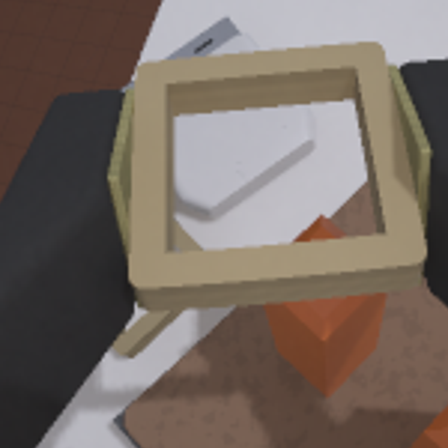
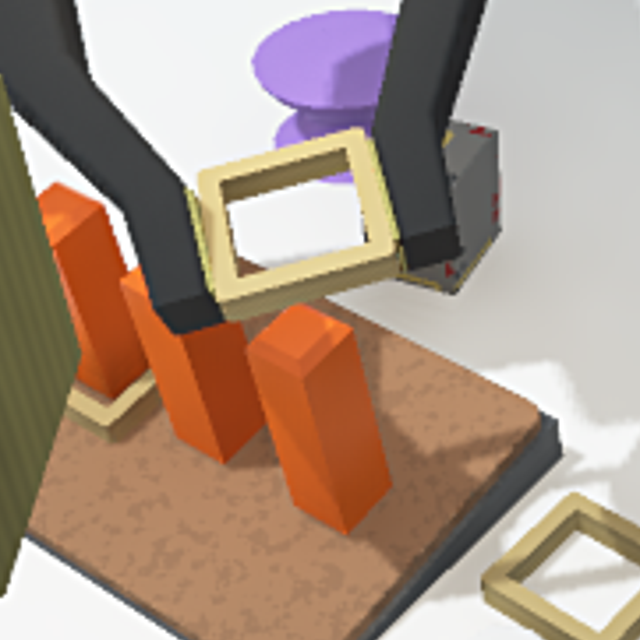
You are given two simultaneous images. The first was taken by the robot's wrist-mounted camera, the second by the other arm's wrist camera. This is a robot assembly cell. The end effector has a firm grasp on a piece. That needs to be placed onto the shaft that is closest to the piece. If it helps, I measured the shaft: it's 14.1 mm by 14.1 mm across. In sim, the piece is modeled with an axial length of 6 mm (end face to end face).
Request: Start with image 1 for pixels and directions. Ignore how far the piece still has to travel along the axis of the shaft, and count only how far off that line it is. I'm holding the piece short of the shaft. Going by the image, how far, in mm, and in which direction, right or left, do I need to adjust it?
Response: 5.2 mm, right

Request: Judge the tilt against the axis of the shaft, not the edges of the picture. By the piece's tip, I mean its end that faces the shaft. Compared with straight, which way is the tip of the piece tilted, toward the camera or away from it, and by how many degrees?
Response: Toward the camera, 6°

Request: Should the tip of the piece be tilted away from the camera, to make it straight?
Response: Yes

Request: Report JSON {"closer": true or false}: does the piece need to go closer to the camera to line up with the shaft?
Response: {"closer": true}

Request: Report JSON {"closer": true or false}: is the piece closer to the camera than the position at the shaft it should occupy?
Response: {"closer": false}
